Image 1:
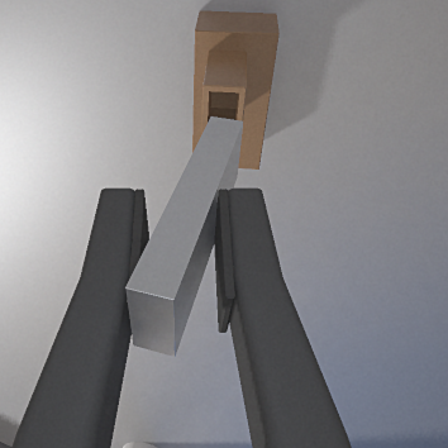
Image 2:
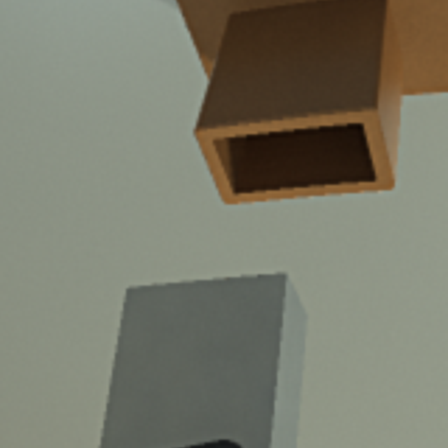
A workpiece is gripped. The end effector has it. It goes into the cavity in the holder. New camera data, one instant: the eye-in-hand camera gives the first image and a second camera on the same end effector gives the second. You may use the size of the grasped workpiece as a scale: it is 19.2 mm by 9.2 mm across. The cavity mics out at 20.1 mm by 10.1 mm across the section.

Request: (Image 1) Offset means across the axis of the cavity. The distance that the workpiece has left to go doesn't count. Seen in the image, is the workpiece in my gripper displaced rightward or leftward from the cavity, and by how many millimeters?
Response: Rightward, 1.5 mm

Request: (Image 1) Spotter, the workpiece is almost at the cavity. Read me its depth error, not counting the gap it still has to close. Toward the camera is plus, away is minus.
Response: +5.8 mm

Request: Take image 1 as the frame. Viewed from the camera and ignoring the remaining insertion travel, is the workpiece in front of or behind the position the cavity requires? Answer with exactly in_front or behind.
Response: in_front

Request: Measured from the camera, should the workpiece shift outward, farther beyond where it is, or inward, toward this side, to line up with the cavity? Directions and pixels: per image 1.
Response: Outward

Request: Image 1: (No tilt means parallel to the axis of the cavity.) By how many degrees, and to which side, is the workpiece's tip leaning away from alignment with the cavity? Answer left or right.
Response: 11 degrees, right
